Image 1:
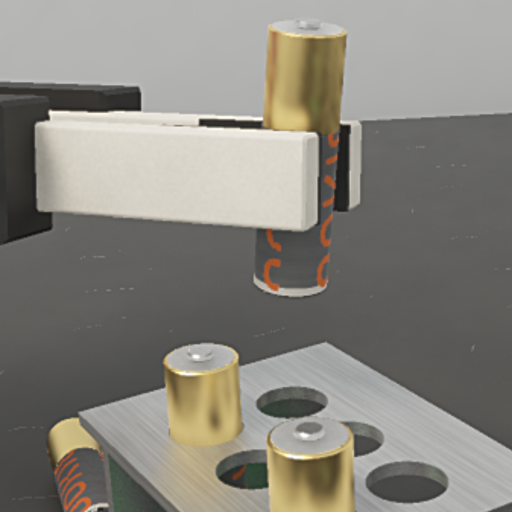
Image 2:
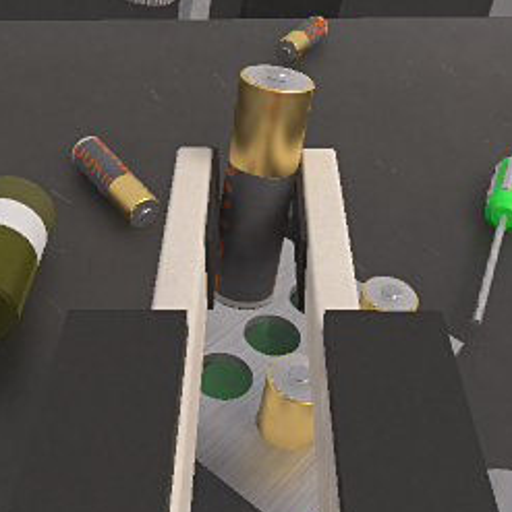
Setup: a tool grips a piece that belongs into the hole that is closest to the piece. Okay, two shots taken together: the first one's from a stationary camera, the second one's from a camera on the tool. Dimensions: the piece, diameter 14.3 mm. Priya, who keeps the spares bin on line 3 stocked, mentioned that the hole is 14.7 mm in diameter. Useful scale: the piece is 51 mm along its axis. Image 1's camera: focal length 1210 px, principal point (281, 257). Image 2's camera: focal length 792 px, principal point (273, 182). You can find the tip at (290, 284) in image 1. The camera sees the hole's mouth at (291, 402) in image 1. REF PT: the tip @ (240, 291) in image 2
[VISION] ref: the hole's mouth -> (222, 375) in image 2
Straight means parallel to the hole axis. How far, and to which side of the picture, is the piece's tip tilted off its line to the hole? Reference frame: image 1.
6° to the left
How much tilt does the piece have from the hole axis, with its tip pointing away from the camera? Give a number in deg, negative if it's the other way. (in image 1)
2
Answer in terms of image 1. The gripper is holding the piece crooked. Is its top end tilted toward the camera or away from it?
toward
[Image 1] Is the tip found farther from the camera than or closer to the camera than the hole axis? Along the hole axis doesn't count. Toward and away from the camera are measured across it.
Closer
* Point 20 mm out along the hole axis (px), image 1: (287, 309)
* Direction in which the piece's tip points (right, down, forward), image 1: [-0.06, 0.93, 0.37]
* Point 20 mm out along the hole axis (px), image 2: (233, 313)
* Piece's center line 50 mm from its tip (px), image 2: (277, 76)
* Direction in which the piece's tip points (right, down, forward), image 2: [-0.16, 0.88, 0.44]
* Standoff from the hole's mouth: 25.6 mm
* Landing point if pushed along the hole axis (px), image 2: (225, 372)
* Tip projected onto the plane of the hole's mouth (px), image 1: (295, 404)
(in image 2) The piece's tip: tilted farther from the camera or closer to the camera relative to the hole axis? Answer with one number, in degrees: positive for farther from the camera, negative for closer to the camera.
-7
